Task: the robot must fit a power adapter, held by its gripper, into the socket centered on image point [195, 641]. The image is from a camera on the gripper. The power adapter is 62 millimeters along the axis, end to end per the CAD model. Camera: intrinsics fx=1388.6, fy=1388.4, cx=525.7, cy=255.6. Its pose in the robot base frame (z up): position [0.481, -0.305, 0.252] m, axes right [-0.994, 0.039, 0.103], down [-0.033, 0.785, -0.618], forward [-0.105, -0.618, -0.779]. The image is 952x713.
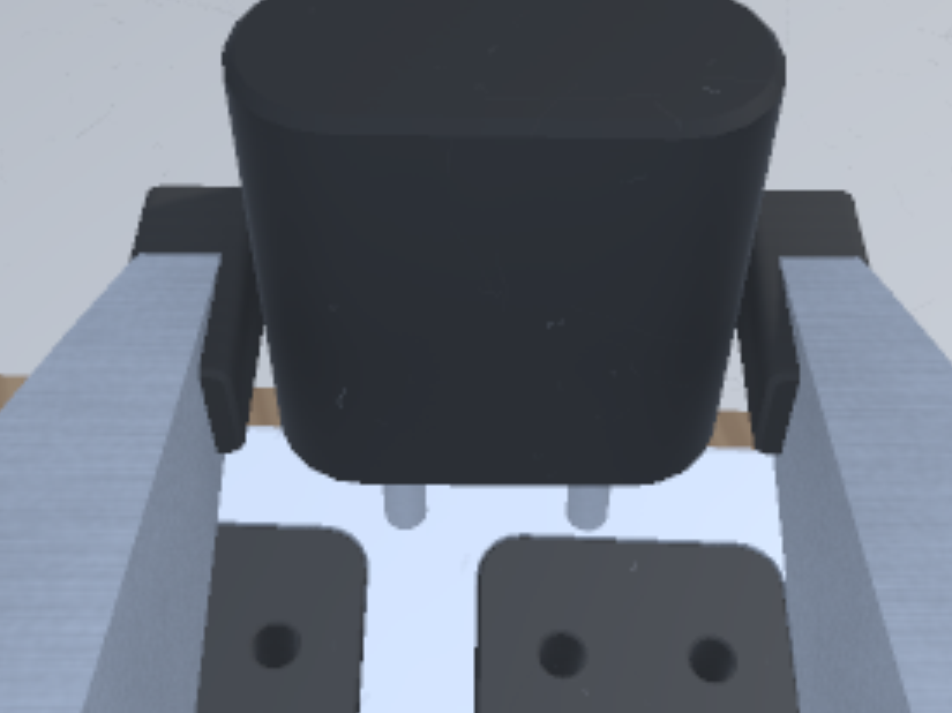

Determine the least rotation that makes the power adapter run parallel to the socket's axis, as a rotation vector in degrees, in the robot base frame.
[-5, -4, 0]
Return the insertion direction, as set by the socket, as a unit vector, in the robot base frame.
[0.00, 0.00, -1.00]
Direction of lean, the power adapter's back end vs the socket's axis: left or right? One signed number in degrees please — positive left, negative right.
4
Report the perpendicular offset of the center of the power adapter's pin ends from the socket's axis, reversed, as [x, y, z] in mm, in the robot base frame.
[33.8, 0.0, 0.0]
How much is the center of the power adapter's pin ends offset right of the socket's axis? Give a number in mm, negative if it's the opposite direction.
33.7
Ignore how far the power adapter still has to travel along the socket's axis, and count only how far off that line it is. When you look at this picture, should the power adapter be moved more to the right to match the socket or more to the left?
left
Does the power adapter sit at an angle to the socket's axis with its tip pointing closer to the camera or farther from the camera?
closer
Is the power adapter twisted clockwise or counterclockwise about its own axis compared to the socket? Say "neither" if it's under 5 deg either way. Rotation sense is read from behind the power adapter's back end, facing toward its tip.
neither
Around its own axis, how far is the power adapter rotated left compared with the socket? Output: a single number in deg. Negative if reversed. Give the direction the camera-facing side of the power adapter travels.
0
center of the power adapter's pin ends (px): [496, 515]
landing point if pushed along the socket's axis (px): [473, 642]
